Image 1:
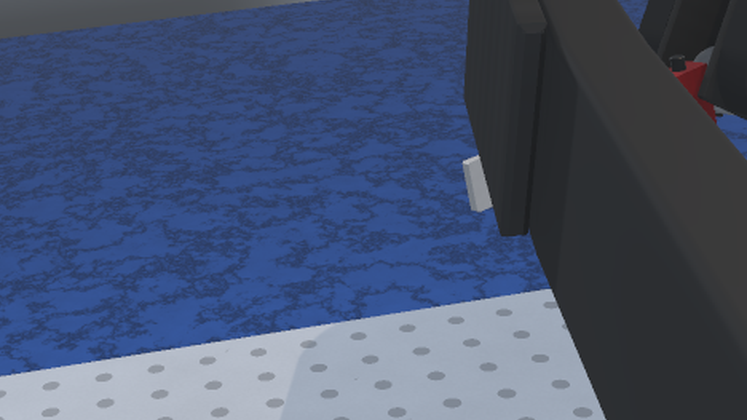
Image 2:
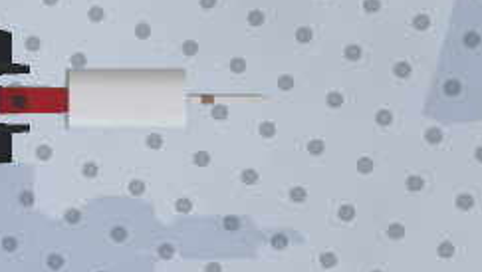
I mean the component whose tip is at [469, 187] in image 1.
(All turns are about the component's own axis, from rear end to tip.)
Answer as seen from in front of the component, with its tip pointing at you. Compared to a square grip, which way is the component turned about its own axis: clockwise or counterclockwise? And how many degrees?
Counterclockwise, 6.1°

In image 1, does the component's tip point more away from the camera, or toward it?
Toward
